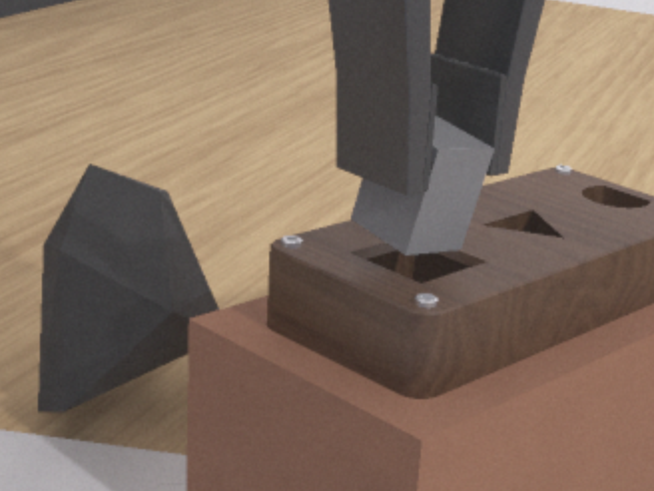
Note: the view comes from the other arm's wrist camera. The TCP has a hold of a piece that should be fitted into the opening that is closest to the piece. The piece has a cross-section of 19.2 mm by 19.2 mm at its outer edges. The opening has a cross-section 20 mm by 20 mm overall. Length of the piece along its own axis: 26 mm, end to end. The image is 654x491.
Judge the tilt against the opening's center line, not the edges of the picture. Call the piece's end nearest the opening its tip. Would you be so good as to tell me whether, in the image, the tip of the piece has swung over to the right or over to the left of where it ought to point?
It has swung 12° over to the left.
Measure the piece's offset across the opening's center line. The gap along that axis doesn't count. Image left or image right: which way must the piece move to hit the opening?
Image right
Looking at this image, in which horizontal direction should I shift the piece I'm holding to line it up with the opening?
To the right.
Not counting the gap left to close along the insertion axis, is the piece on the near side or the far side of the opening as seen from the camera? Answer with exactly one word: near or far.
near
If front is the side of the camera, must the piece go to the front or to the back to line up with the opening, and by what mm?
To the back, 6.8 mm.
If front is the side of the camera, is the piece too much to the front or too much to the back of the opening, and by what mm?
Too much to the front, 6.8 mm.
